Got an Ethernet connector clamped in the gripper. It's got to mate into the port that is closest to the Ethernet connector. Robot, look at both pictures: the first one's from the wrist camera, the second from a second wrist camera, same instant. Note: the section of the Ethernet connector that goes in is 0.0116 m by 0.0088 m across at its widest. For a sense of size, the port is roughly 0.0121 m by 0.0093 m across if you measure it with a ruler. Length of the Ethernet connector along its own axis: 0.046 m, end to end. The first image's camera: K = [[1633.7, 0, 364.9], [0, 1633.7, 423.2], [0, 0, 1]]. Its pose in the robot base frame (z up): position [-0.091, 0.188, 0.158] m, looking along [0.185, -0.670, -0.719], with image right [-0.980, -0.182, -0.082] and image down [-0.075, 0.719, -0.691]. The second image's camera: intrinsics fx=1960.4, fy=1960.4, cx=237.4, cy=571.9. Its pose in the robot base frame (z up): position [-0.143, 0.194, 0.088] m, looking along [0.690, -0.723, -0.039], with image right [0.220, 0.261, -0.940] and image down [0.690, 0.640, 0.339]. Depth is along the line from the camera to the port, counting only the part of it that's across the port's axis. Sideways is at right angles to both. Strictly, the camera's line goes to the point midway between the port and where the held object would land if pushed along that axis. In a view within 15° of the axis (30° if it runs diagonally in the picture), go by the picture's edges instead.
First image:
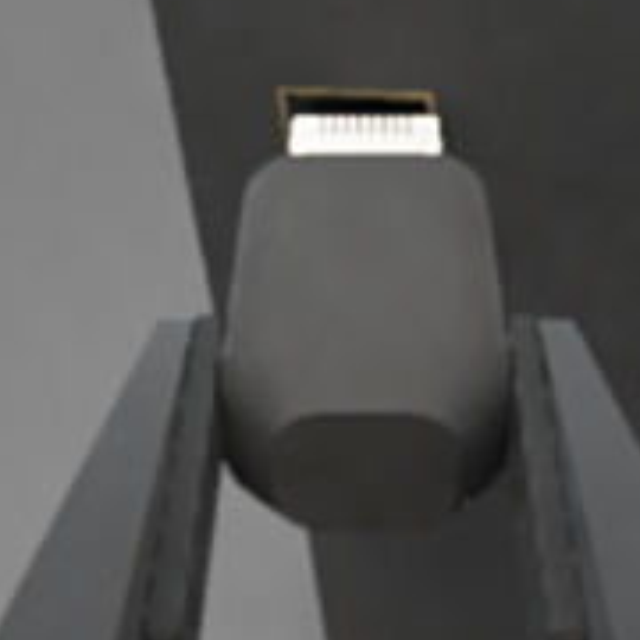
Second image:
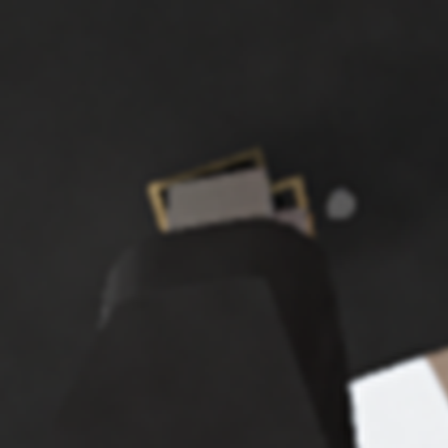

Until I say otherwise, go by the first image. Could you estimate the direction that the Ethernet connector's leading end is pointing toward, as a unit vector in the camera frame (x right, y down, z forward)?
[0.00, -0.55, 0.83]

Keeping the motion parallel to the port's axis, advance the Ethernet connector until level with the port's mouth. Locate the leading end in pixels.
x=372, y=130

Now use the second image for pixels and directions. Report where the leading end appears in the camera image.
x=233, y=253

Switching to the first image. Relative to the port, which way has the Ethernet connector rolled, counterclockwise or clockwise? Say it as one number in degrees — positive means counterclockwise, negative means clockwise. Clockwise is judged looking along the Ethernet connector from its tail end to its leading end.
-4

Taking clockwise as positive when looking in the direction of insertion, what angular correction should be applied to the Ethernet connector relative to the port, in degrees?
-4°

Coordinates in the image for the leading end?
x=365, y=153

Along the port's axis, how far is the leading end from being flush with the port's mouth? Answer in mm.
3.1 mm

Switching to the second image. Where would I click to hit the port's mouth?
x=225, y=243

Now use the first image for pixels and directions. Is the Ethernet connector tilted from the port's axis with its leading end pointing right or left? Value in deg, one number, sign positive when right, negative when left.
-7

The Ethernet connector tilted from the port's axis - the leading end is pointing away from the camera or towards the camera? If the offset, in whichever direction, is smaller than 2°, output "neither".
away

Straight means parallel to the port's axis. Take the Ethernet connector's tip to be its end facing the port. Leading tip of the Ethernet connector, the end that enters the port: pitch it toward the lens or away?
Toward the lens

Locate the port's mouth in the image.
x=358, y=130

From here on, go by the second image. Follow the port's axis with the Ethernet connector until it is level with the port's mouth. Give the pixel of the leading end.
x=221, y=230

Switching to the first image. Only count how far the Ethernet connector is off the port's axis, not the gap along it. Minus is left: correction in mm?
-1.1 mm

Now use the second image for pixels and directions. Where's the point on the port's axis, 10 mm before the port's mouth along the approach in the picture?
x=263, y=320
